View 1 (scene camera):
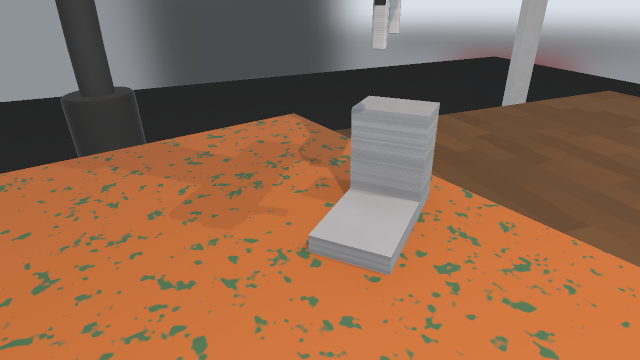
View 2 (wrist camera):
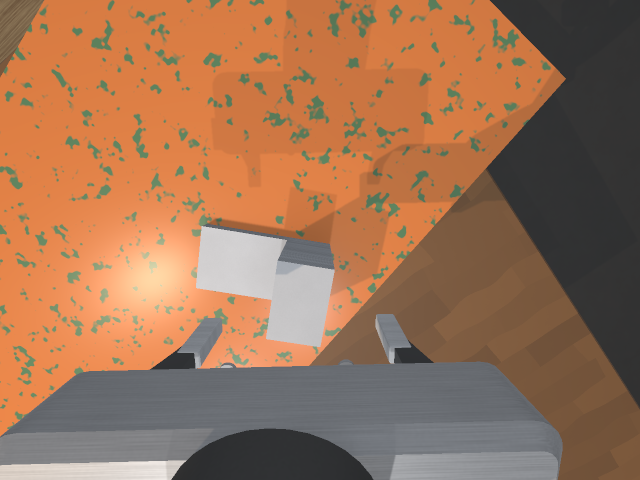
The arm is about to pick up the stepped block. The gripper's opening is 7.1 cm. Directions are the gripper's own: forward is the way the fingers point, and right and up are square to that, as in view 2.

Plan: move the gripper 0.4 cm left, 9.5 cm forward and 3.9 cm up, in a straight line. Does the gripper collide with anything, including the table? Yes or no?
No

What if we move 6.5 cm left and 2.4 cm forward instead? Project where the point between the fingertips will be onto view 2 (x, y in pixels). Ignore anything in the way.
[181, 305]

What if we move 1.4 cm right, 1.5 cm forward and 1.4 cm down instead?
[327, 333]

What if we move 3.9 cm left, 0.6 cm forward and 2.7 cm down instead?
[223, 369]

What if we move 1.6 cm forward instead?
[300, 308]
